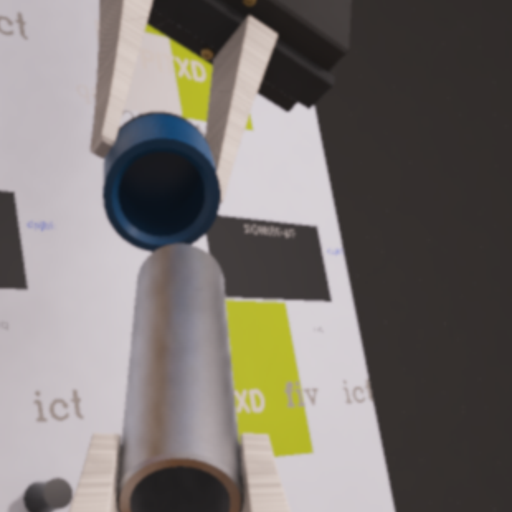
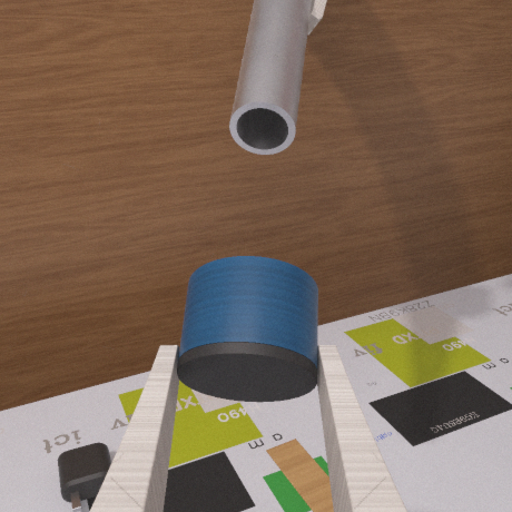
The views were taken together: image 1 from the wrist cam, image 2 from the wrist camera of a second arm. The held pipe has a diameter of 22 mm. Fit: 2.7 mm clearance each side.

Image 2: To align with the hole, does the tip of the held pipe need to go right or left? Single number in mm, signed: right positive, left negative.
1

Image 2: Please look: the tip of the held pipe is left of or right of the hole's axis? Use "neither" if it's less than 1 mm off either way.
neither

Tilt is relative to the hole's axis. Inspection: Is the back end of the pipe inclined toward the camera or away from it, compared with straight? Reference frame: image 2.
The back end is inclined 2° away from the camera.

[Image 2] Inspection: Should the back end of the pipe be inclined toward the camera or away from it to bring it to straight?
The back end should be inclined 2° toward the camera.

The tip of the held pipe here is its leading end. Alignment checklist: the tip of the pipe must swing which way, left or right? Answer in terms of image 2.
right

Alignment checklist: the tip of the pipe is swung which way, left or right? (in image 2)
left

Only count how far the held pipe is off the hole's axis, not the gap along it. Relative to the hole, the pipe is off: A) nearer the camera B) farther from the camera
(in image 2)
A
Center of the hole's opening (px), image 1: (162, 198)
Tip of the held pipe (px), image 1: (180, 284)
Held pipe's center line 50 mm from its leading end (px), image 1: (180, 399)
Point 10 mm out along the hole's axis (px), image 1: (163, 210)
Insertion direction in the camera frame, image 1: [-0.07, -0.61, 0.79]
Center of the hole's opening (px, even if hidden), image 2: (252, 291)
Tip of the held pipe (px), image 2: (262, 129)
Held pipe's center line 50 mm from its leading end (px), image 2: (277, 33)
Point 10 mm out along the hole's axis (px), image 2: (255, 262)
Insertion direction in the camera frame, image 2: [-0.07, 0.91, -0.41]
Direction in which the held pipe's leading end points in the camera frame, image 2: [-0.13, 0.89, -0.44]
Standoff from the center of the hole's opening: 60 mm
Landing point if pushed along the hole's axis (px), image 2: (250, 288)
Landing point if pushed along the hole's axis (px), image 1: (167, 194)
